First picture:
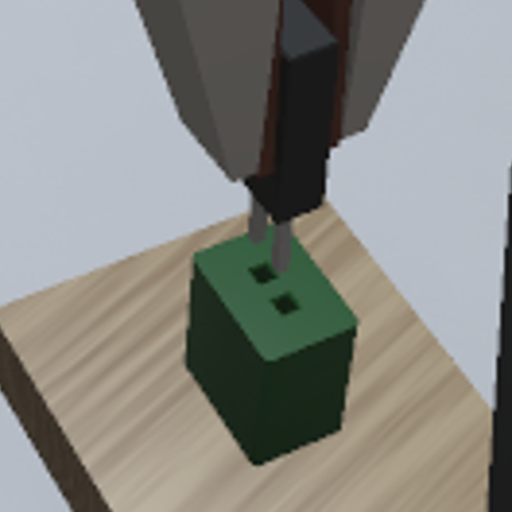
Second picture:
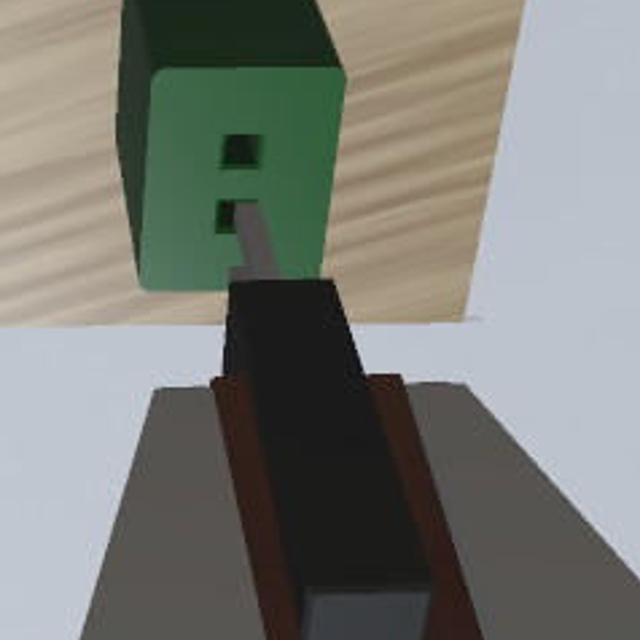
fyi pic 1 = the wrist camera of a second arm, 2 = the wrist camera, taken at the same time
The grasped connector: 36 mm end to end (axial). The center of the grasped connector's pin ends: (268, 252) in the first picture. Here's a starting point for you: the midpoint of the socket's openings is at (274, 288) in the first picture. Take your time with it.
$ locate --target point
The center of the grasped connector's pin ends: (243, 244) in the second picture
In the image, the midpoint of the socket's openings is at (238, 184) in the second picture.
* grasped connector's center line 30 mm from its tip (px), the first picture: (283, 63)
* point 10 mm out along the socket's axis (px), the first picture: (281, 230)
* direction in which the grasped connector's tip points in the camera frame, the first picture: [-0.02, 0.76, 0.65]
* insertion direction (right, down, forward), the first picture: [-0.04, 0.75, 0.66]
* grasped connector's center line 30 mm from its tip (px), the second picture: (333, 574)
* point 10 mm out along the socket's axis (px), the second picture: (261, 269)
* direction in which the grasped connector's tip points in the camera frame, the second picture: [-0.01, -0.57, 0.82]
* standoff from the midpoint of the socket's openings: 4.0 mm
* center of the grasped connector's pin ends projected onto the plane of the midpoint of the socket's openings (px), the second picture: (234, 211)
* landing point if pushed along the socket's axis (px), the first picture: (265, 275)
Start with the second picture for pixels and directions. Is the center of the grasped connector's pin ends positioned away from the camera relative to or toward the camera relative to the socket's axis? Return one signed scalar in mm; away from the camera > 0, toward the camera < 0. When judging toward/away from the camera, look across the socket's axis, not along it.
2.0
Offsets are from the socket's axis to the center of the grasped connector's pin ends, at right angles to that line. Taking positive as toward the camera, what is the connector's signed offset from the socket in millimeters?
-2.0 mm
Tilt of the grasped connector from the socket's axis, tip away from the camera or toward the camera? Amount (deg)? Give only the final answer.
toward, 1°
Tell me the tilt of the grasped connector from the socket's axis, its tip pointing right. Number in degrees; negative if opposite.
-1
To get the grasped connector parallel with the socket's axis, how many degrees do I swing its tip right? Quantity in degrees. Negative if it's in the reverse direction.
1
